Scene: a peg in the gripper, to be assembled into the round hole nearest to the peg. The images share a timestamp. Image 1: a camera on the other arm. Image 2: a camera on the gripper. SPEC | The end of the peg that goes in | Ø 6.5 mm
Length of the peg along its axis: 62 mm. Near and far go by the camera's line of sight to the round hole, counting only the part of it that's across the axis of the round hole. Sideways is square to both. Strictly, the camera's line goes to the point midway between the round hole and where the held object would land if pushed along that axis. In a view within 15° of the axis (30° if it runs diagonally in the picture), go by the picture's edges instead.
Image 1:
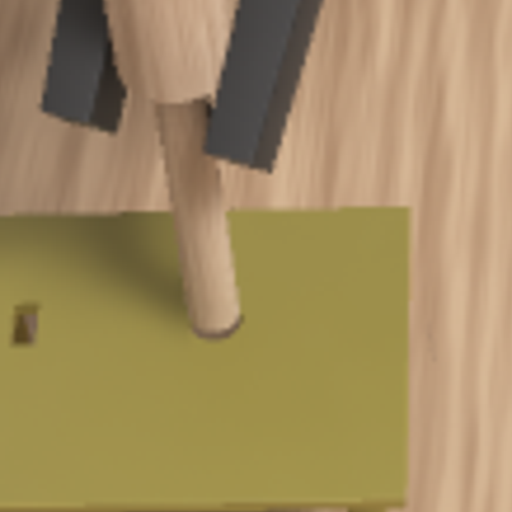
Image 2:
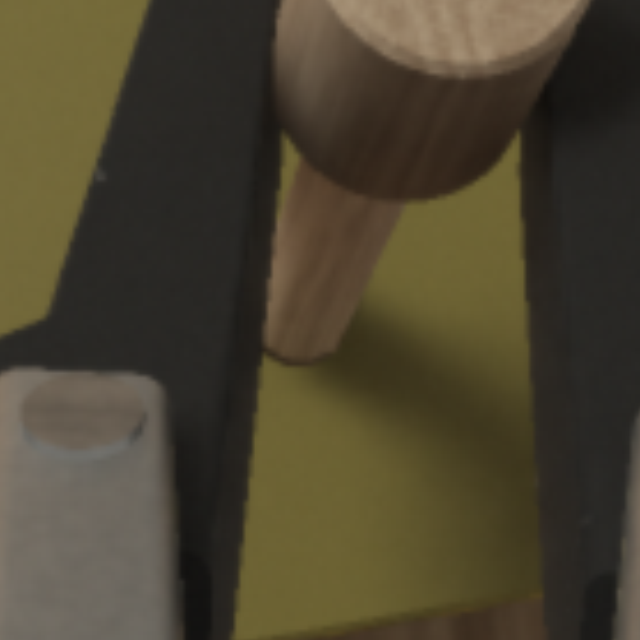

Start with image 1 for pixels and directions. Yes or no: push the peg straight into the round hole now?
Yes. It's lined up and straight, so push it straight in.
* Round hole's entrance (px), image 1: (215, 320)
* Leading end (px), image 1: (214, 312)
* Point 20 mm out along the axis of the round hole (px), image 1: (198, 213)
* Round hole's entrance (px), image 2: (296, 315)
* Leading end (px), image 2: (299, 310)
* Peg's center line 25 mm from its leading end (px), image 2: (349, 189)
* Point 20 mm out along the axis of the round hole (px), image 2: (335, 223)
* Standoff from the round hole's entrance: 1.5 mm
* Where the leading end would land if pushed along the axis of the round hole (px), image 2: (296, 316)
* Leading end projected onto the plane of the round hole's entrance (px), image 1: (215, 320)
